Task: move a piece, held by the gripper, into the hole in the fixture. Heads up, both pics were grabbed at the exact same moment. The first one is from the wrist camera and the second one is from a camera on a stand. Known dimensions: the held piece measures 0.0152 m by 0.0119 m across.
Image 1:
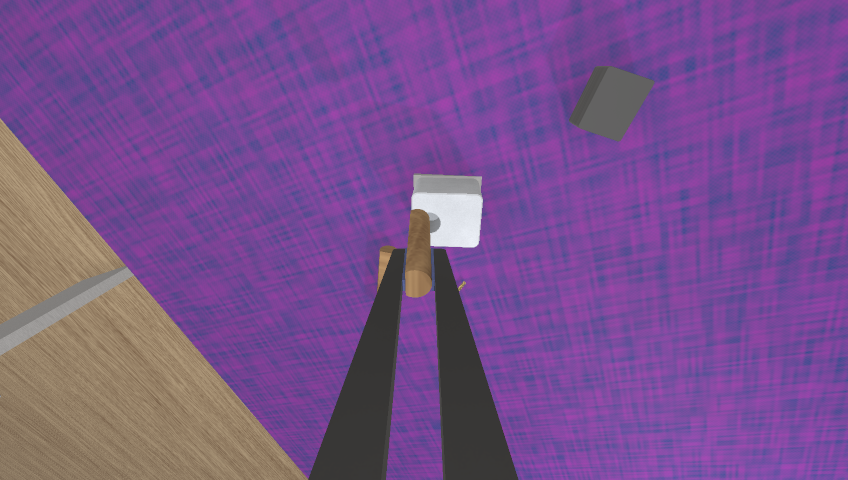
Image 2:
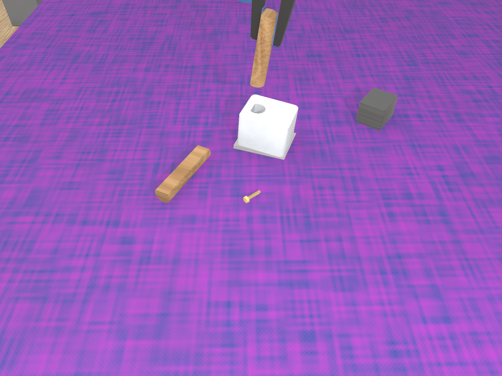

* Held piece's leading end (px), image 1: (417,219)
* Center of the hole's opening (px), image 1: (429,223)
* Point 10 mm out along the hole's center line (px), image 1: (428,229)
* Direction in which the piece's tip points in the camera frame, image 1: [0.00, -0.49, 0.87]
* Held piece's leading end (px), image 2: (256,82)
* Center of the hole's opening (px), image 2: (257,108)
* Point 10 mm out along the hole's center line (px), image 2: (258,99)
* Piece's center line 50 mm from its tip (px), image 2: (265,32)
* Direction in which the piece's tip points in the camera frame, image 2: [-0.14, 0.65, 0.74]
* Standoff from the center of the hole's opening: 20 mm
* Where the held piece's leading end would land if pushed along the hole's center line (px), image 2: (254,100)
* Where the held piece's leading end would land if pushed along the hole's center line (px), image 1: (420,208)
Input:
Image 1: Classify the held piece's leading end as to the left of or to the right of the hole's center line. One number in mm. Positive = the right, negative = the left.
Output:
-8
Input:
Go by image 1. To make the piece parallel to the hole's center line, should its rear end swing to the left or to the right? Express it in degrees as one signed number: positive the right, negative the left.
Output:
-4
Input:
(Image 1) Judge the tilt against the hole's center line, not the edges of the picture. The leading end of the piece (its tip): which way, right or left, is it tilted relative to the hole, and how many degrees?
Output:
Left, 4°
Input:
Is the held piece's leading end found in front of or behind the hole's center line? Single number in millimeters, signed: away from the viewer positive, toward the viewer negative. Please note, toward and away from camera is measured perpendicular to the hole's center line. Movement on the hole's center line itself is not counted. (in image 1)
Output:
-10
